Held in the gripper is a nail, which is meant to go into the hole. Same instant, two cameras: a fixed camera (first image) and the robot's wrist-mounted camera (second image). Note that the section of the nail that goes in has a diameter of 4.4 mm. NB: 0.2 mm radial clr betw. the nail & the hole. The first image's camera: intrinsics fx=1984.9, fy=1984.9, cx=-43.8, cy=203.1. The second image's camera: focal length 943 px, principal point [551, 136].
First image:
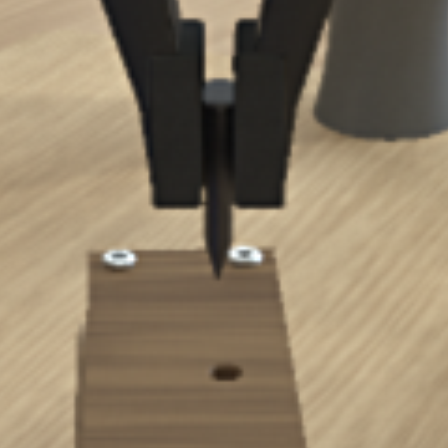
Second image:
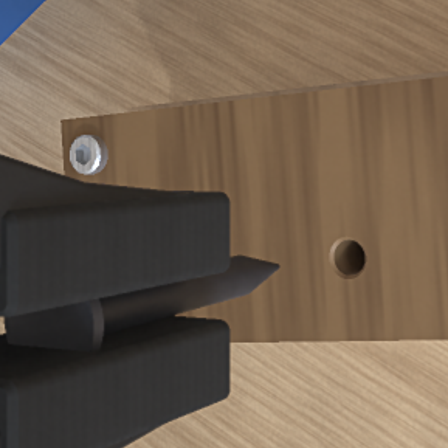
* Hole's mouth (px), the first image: [225, 372]
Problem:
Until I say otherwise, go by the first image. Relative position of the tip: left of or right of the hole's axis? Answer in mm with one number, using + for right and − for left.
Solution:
-1
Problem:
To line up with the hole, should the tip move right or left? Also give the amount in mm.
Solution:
Right, 1 mm
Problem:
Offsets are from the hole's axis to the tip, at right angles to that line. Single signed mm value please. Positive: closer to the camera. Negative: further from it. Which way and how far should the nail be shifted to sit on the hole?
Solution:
1
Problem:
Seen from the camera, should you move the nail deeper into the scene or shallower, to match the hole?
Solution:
Shallower
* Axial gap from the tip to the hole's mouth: 16 mm
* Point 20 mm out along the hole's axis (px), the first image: [224, 259]
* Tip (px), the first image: [217, 278]
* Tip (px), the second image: [277, 266]
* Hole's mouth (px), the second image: [347, 257]
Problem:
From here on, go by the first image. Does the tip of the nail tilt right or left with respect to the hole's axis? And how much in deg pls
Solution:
Left, 1°
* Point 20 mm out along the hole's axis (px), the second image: [251, 280]
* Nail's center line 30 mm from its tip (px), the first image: [219, 98]
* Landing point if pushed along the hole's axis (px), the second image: [353, 250]
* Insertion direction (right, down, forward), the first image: [0.06, 0.91, 0.42]
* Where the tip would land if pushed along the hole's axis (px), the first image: [218, 369]
